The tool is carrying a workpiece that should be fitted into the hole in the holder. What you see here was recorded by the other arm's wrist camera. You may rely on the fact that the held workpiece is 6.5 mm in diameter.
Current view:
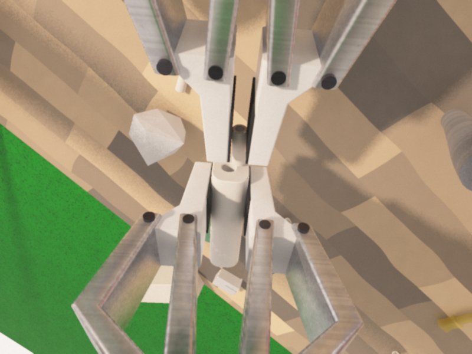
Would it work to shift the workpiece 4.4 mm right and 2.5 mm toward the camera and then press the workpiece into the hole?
No. That move goes the wrong way. Swing the workpiece's rear end 2.8° right and 10.4° away from the camera, pivoting on its leading end. Move the workpiece 4.4 mm left and 2.5 mm toward the camera. Then slide it straight in.
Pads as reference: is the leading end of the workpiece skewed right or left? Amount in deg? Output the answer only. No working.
right, 3.0°
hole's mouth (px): (228, 167)
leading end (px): (238, 161)
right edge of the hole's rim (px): (236, 167)
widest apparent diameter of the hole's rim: 14 px
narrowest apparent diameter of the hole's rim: 9 px
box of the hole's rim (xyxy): [221, 162, 236, 171]
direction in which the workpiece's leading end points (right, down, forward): [-0.02, 0.65, 0.76]
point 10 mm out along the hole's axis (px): (230, 149)
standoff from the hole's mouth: 2.0 mm
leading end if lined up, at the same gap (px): (229, 163)
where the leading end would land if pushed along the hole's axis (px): (238, 164)
